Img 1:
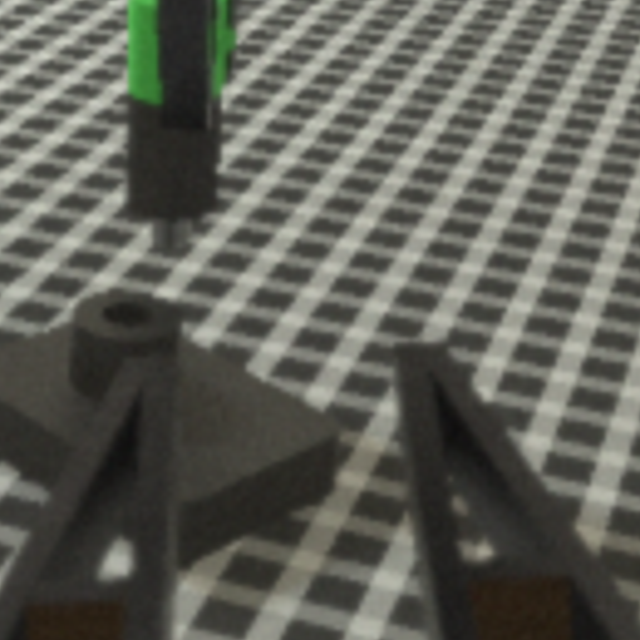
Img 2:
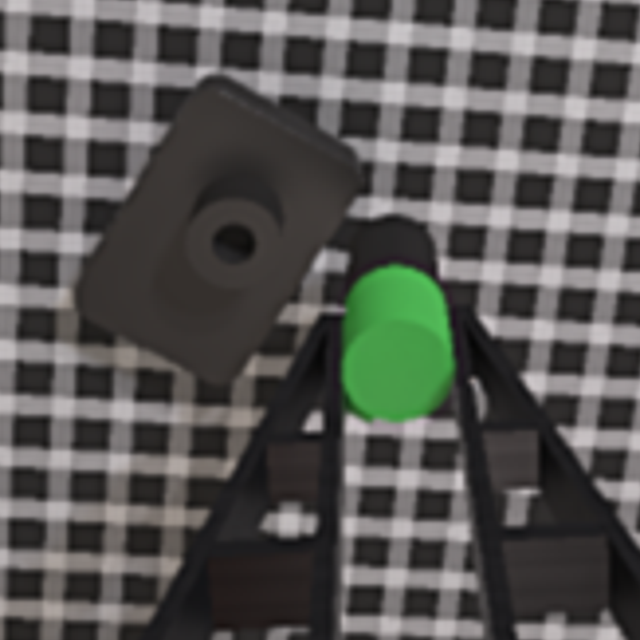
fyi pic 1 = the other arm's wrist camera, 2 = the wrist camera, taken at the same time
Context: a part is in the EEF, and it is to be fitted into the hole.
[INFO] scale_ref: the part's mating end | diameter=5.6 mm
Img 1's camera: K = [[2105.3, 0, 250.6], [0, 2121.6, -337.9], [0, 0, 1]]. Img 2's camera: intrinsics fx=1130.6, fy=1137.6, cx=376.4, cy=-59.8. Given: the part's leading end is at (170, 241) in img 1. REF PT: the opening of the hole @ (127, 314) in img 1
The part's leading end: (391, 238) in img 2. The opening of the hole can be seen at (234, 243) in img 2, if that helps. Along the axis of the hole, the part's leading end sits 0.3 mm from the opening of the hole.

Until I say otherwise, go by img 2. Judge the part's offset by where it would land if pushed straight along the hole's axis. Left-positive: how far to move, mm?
22.5 mm

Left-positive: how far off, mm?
-22.5 mm

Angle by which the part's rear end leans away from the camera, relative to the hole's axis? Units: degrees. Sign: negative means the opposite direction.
-2

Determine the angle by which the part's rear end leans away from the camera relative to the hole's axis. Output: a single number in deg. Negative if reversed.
-2
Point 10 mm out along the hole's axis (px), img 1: (132, 236)
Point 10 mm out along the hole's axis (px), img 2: (228, 279)
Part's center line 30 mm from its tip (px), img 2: (397, 351)
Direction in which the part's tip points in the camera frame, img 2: [-0.01, -0.18, 0.98]
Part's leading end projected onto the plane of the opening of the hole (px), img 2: (391, 237)
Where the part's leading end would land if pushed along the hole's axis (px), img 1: (170, 243)

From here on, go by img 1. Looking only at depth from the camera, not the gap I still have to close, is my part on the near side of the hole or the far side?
It's on the far side.

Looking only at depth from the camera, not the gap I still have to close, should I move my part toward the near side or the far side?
Toward the near side.
